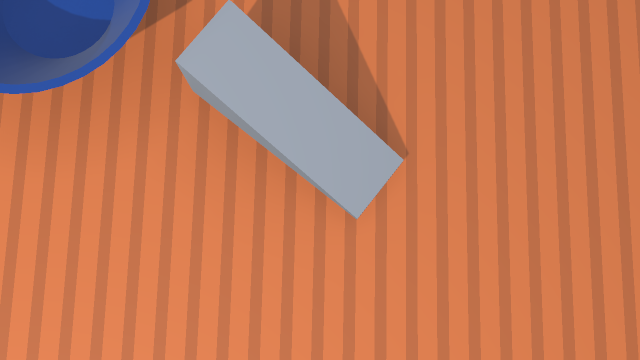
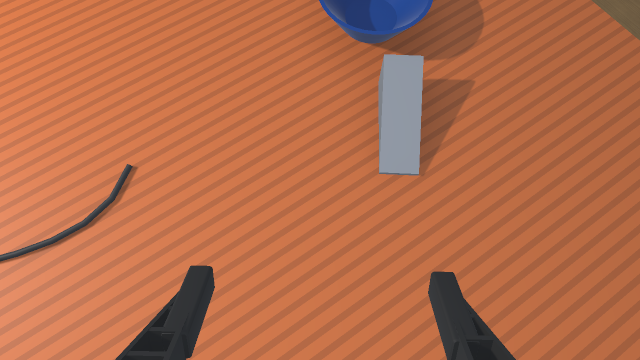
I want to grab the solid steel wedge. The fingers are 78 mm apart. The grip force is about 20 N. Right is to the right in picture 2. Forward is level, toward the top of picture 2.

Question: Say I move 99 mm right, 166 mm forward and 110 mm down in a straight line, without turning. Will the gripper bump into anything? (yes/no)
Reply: no
